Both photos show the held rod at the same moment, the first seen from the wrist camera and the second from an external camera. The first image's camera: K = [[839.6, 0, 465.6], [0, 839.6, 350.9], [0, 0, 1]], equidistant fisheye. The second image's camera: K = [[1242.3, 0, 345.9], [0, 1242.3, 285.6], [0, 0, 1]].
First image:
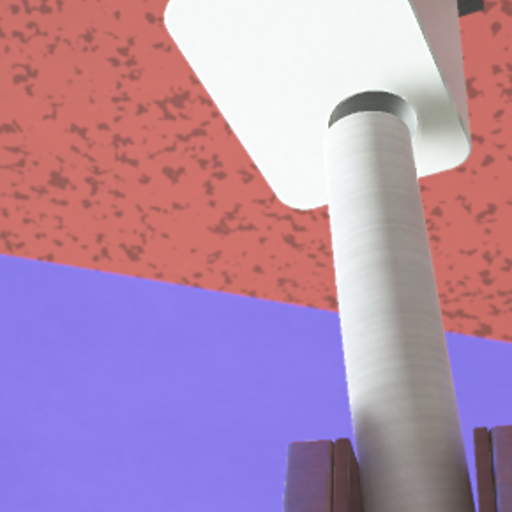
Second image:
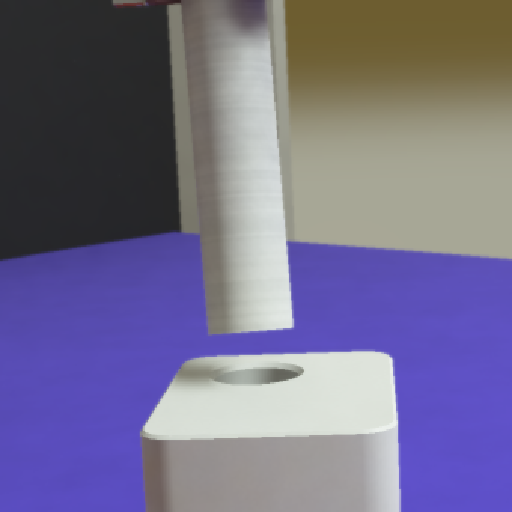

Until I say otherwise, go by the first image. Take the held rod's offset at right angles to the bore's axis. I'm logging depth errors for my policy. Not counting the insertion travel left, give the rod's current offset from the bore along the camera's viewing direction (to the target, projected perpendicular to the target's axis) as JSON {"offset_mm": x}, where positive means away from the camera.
{"offset_mm": -3.5}
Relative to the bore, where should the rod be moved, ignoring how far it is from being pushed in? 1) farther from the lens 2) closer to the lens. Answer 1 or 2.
1
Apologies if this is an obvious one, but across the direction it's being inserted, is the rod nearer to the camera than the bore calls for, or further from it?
nearer
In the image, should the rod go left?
No
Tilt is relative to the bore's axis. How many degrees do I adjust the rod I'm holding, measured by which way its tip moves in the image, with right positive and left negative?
7°
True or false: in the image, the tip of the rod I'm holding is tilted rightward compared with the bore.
False
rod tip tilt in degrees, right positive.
-7
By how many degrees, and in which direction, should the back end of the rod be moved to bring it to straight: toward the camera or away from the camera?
9°, toward the camera
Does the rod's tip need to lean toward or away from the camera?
It needs to lean away from the camera.
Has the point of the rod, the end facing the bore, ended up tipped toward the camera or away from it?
Toward the camera
